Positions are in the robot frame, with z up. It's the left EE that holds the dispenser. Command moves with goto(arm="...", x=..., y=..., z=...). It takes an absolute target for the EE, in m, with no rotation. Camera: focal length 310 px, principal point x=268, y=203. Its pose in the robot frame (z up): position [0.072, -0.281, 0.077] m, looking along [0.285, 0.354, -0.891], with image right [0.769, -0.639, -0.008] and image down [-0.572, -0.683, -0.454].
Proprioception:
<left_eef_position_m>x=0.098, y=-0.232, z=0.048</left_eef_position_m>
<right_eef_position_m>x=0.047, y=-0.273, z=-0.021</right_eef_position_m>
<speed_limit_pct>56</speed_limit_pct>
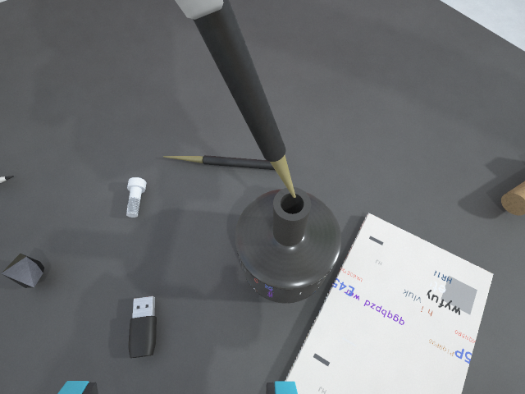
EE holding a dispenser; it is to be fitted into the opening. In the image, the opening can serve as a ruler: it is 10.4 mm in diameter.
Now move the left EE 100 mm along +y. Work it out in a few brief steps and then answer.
Now at x=0.098, y=-0.232, z=0.048
Move by x=0.000, y=0.100, z=0.000
x: 0.098 + 0.000 = 0.098
y: -0.232 + 0.100 = -0.132
z: 0.048 + 0.000 = 0.048
=> goto(arm="left", x=0.098, y=-0.132, z=0.048)
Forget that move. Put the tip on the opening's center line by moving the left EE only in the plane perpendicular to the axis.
goto(arm="left", x=0.101, y=-0.229, z=0.048)
